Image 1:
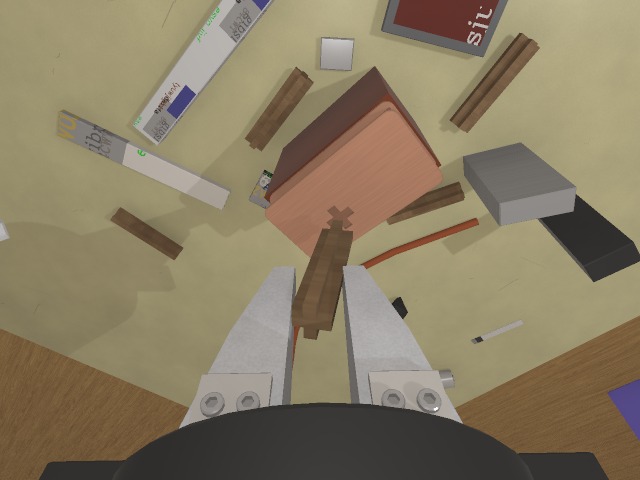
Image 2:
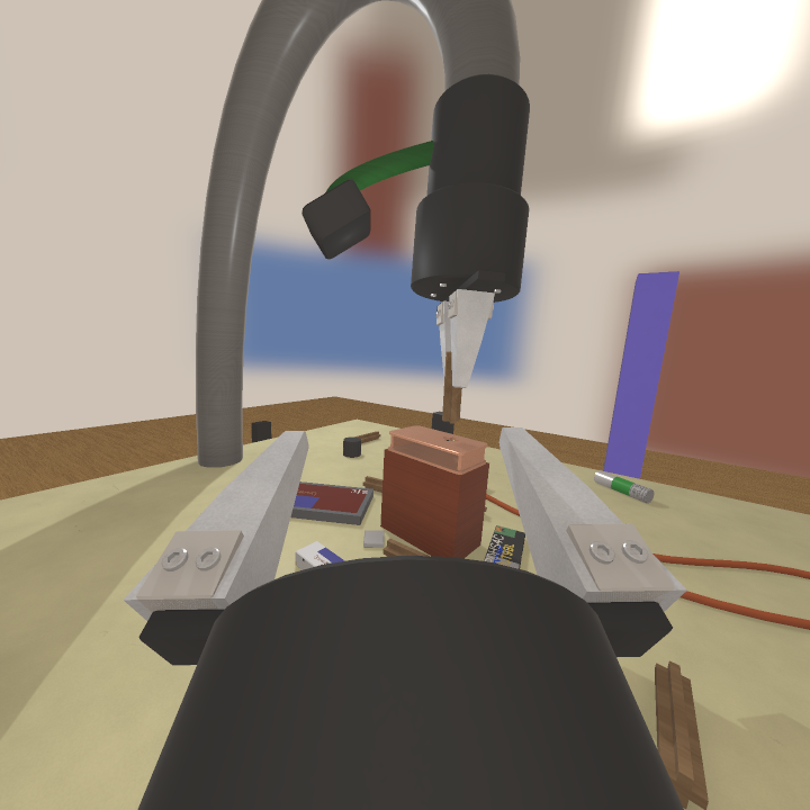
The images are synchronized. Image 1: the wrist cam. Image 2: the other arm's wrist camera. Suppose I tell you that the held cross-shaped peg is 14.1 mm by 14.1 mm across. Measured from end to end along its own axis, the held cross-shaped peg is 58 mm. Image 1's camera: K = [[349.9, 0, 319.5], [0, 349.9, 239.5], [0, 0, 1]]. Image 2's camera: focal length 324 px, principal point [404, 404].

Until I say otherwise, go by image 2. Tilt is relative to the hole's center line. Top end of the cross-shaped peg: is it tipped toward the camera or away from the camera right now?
toward

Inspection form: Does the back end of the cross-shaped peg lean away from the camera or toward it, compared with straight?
The back end leans 9° toward the camera.

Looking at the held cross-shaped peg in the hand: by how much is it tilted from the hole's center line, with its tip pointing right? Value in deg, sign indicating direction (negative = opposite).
+1

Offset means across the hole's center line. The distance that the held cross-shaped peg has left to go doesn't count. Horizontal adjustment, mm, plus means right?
1.0 mm

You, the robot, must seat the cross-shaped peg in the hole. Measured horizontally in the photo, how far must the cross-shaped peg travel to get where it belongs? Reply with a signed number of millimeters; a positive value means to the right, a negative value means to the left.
+1.0 mm
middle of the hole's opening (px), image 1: [340, 217]
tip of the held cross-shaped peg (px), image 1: [337, 233]
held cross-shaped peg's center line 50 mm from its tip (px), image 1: [314, 307]
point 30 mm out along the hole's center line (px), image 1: [339, 253]
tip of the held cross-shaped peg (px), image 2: [450, 420]
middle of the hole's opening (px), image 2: [450, 439]
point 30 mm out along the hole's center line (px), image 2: [453, 404]
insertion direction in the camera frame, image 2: [-0.06, 0.98, 0.17]
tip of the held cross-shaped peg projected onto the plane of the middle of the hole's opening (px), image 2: [449, 439]
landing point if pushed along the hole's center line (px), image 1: [337, 215]
